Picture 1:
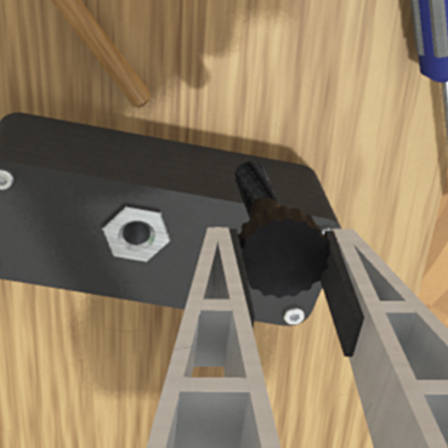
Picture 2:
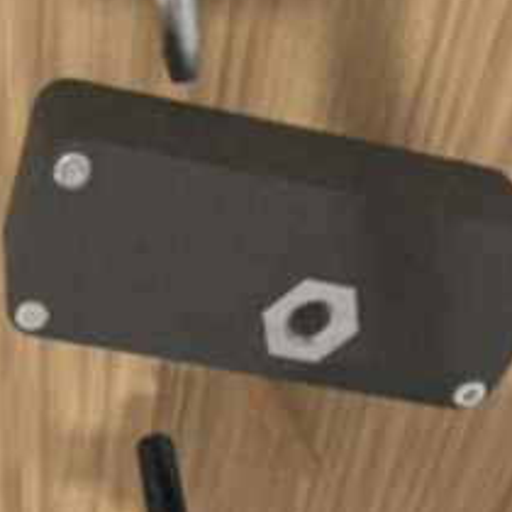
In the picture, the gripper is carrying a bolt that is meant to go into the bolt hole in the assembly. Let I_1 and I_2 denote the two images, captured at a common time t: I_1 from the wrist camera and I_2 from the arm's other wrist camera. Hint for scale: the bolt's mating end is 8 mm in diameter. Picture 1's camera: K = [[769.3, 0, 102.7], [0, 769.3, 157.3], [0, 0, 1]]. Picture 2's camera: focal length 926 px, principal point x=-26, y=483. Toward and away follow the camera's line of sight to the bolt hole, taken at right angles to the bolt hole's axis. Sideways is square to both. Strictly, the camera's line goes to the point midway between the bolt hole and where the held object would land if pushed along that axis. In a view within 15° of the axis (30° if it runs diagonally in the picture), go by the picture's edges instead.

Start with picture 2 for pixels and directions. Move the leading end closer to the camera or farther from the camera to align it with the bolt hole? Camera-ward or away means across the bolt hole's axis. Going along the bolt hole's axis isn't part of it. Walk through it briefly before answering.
Picture 2: leading end at x=154, y=444, bolt hole at x=312, y=323
Picture 1: leading end at x=248, y=173, bolt hole at x=136, y=235
Let g be the gap along the axis, d the offset away from picture 2's camera, and s the offset to the right in picture 2
s ≈ -37.0 mm
In picture 2 it looks 8.1 mm out along the axis: 0.6 g + 0.79 d + 0.12 s = 8.1
In picture 1 it looks -14.9 mm out along the axis: 0.57 g - 0.76 d + 0.3 s = -14.9
Solving: g = 7.2 mm, d = 10.4 mm
Answer: closer

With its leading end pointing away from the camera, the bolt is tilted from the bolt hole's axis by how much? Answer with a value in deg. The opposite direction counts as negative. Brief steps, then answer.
Leading end at x=154, y=444
10 mm back along its center line: x=161, y=480
If it were straight, that would be at x=161, y=476
The difference has a component of 4.0 px farther from the camera
At about 3.66 px/mm, that's 4.0 / 3.66 = 1.1 mm
Its back end leans asin(1.1 / 10) = 6° that way, so its leading end points closer to the camera
Answer: -6

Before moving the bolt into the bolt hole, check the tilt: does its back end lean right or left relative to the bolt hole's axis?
left

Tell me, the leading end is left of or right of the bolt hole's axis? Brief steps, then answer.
Leading end at x=154, y=444, bolt hole at x=312, y=323
Gap along the axis ≈ 7.3 mm
Pushed straight in, it lands at x=149, y=423
Its miss has a component of 185.9 px left
Scale that way ≈ 5.03 px/mm
Offset = 185.9 / 5.03 = 37.0 mm
Answer: left
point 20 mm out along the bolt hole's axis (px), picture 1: x=138, y=278
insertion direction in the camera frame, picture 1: [0.01, -0.49, 0.87]
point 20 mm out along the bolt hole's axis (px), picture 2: x=341, y=382
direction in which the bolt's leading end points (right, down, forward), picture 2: [0.00, -0.75, 0.66]
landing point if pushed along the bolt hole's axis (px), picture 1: x=244, y=160
